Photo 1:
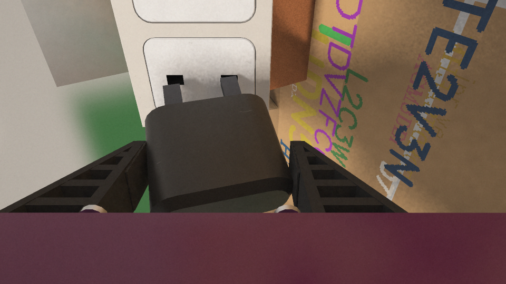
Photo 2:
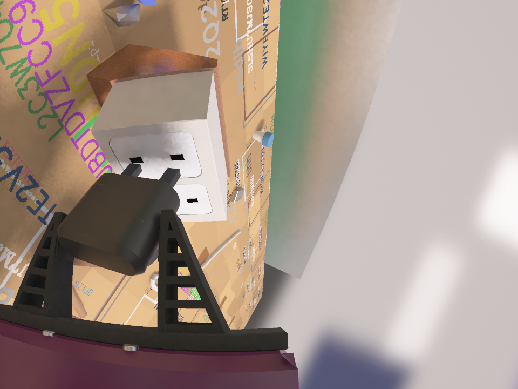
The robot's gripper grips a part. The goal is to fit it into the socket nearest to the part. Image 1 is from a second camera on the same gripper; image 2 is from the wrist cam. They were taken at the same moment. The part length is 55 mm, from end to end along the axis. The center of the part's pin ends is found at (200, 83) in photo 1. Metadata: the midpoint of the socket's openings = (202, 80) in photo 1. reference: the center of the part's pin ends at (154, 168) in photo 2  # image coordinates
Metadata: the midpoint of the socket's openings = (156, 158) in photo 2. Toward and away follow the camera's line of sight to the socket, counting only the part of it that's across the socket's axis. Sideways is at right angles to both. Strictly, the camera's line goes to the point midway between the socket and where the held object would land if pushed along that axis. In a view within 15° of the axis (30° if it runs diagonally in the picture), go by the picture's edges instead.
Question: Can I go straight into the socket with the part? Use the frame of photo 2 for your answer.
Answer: Not yet. Swing the part's tail end 19 deg right and 9 deg away from the camera, pivoting on its leading end. Move the part 1 mm towards the camera. Then push it straight in.
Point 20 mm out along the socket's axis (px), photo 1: (195, 105)
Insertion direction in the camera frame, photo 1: [0.00, -0.62, 0.79]
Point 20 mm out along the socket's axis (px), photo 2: (149, 192)
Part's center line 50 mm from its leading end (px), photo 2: (100, 245)
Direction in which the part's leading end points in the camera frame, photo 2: [0.19, -0.64, 0.74]
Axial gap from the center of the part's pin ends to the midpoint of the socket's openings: 5 mm
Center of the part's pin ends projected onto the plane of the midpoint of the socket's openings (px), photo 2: (156, 160)
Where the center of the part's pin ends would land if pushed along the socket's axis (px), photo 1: (202, 77)
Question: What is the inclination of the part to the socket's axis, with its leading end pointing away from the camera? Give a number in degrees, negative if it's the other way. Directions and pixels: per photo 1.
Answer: -11
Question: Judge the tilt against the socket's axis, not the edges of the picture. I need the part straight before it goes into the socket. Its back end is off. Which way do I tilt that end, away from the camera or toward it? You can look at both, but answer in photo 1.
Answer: Toward the camera.
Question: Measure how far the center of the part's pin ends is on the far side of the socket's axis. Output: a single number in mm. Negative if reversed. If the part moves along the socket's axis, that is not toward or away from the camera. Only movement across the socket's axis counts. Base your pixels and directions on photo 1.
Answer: -1
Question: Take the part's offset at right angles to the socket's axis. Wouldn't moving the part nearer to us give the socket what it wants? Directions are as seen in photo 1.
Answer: No
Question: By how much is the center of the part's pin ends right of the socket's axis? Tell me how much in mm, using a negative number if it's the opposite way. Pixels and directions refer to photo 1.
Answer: 0
